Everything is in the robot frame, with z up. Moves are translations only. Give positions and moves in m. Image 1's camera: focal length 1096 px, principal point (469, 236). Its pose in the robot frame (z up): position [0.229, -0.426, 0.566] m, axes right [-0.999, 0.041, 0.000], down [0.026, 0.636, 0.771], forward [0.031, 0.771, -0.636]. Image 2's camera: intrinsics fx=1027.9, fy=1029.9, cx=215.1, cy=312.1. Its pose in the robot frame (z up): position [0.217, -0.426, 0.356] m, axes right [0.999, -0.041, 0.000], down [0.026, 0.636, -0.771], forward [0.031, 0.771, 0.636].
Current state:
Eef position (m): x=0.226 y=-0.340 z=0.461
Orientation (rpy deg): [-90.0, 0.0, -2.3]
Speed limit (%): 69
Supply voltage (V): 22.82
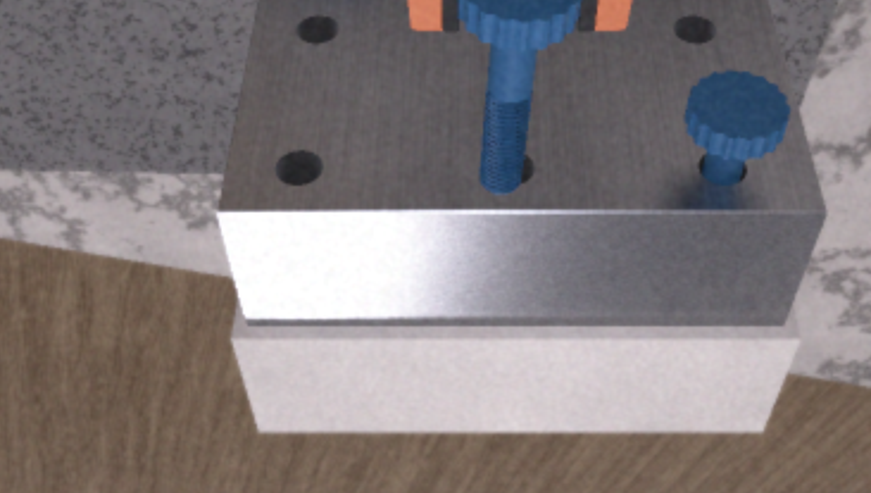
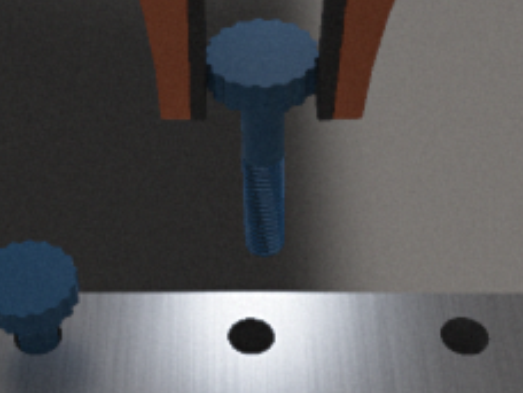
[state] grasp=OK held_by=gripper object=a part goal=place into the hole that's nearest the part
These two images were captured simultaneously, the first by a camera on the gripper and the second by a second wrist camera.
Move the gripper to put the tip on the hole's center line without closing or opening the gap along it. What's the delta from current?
x=-0.002 y=0.000 z=-0.011
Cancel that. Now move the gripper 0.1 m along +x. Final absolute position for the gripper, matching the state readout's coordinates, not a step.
x=0.326 y=-0.340 z=0.461
